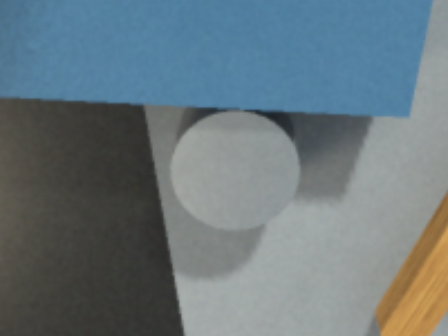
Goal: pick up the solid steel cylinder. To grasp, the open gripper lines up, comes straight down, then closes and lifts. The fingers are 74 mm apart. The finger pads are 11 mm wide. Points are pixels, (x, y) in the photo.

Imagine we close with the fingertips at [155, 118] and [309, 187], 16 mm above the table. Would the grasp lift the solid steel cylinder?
Yes.
